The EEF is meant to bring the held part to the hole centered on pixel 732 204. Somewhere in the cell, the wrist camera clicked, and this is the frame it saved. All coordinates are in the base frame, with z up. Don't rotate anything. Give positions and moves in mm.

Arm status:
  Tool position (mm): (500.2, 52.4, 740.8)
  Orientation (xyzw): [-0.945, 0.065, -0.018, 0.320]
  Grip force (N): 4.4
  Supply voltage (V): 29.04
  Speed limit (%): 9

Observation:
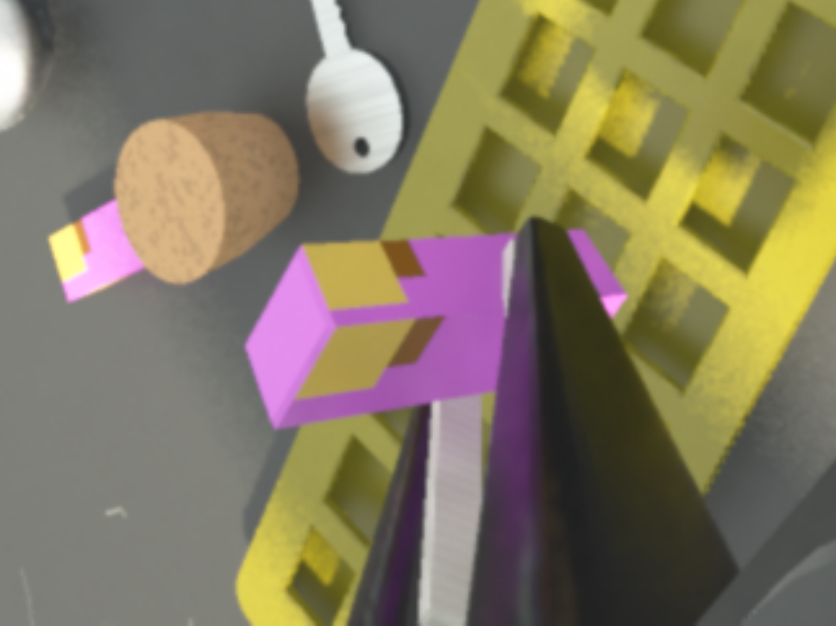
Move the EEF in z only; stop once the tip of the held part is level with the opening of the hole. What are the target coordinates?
(500.2, 52.4, 708.7)

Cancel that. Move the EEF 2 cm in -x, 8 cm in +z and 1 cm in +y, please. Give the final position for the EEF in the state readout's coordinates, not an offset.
(480.2, 62.4, 820.8)
